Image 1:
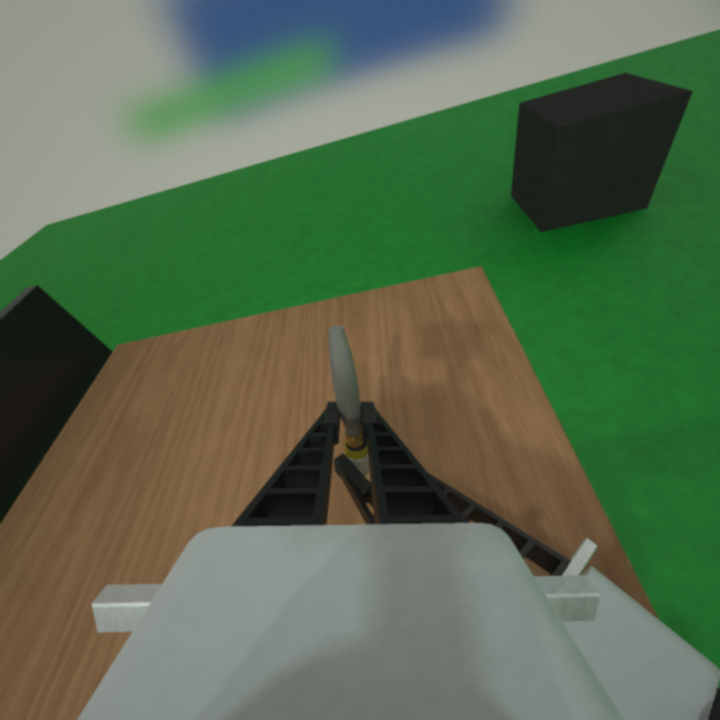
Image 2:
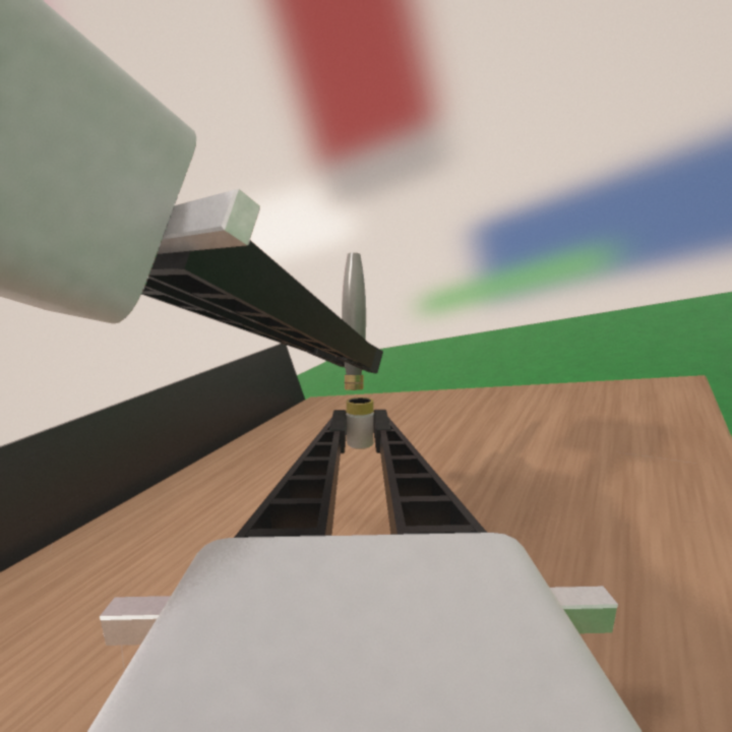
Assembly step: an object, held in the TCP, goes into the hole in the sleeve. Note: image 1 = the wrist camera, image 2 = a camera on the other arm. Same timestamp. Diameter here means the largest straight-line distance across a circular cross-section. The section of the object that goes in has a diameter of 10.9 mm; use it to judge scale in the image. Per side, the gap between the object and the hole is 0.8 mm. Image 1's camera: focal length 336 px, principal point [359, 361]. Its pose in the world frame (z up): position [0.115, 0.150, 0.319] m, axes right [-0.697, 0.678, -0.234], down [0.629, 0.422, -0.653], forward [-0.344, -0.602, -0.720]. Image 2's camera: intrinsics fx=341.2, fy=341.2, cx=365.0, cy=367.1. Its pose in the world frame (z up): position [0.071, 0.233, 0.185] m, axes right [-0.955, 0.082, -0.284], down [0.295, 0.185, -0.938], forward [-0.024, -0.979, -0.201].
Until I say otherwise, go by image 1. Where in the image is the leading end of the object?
[355, 441]

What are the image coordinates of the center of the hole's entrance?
[356, 443]

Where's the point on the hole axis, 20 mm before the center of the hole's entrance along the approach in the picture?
[354, 421]

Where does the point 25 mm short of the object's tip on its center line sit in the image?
[350, 409]

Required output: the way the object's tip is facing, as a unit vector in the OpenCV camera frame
[0.13, 0.87, 0.48]

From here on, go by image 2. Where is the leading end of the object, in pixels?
[353, 389]

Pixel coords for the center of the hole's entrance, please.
[359, 400]

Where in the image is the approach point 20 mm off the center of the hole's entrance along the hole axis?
[359, 367]

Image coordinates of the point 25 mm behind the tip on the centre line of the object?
[353, 345]

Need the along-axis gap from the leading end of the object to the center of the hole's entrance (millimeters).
7.7

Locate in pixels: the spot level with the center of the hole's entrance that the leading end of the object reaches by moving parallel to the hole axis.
[354, 402]

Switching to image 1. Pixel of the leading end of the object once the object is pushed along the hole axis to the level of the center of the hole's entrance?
[356, 449]

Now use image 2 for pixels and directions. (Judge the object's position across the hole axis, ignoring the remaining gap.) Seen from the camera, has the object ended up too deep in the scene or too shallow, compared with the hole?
Too shallow

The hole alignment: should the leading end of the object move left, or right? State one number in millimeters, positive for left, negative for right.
-3.3

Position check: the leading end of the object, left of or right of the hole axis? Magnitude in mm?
3.3 mm left

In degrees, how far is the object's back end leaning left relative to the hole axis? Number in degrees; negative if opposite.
-0.9

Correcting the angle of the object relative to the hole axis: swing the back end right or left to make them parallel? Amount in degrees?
0.9 deg left

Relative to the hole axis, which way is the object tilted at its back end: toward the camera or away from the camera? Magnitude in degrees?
8.9 deg away

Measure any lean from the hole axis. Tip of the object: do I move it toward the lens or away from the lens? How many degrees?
Away from the lens, 8.9°

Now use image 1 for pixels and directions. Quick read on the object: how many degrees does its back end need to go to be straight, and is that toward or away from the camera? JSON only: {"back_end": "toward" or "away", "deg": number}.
{"back_end": "toward", "deg": 7.7}

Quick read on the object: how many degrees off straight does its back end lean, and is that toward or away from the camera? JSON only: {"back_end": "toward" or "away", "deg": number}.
{"back_end": "away", "deg": 7.7}
